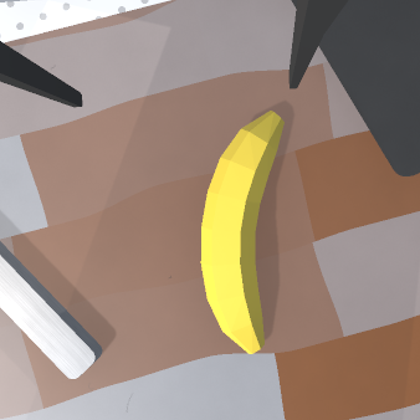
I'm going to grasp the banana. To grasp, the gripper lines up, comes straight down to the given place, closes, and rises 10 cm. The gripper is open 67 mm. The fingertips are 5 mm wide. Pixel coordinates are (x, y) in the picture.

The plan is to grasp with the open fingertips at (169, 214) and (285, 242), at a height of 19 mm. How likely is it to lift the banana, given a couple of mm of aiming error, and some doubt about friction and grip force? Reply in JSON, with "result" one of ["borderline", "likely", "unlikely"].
{"result": "borderline"}
